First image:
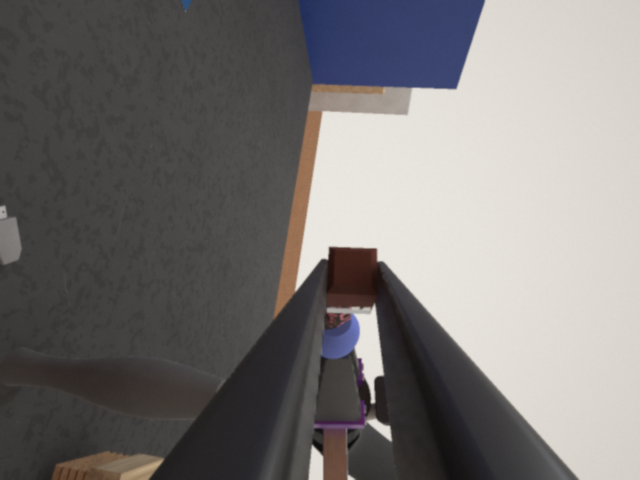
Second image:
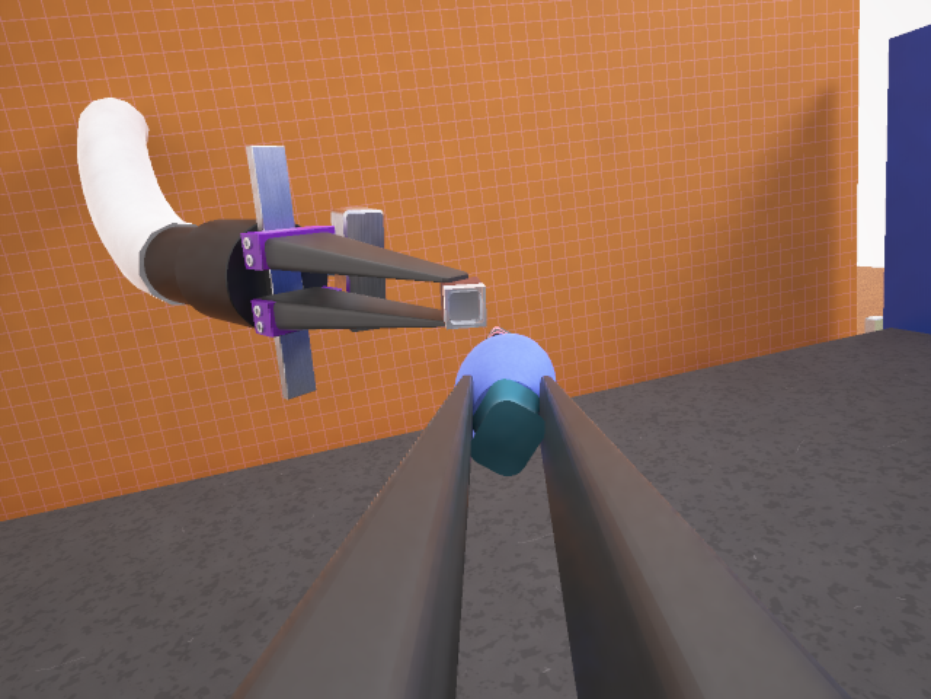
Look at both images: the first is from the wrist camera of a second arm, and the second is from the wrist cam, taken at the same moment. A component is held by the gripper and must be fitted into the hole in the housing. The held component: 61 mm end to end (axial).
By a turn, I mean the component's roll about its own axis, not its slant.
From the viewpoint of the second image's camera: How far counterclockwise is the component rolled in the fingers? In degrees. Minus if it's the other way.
-29
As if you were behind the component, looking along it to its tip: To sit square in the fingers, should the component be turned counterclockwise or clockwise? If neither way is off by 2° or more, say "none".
counterclockwise
